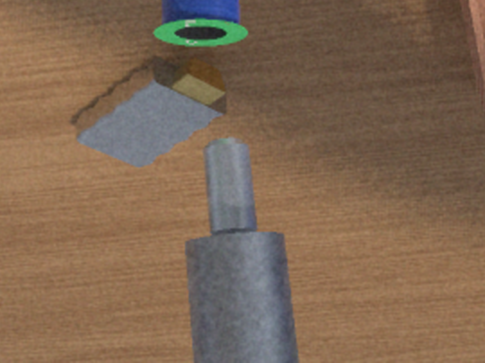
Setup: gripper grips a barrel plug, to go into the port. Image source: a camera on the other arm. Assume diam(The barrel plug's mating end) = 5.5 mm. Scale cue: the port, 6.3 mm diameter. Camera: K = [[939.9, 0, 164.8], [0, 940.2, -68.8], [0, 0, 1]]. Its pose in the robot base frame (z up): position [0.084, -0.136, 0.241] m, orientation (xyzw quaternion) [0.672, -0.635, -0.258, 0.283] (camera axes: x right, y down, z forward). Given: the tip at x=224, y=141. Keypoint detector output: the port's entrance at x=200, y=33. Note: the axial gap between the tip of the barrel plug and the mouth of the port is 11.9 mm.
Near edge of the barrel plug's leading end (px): x=225, y=138
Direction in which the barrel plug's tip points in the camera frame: [-0.07, -0.91, 0.41]
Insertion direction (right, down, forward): [0.01, -0.92, 0.38]
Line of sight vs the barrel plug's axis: 79°
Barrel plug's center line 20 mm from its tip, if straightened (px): x=227, y=325
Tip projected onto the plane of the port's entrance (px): x=223, y=43
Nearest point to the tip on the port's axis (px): x=200, y=134

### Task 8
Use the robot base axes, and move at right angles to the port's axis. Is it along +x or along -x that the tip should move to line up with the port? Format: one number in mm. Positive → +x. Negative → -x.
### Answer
3.9

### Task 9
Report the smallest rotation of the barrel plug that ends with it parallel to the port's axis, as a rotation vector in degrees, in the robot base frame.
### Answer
[-4, -2, -2]

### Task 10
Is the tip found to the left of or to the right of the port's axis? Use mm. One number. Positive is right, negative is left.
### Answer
2.8

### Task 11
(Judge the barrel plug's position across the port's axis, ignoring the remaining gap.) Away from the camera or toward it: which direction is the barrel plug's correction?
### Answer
Toward the camera.

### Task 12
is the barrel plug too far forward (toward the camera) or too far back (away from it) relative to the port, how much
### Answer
too far back, 4.5 mm

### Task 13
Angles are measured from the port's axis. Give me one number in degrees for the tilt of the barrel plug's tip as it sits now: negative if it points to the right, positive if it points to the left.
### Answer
+5°

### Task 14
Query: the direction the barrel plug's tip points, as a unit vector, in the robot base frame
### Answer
[0.35, 0.08, -0.93]
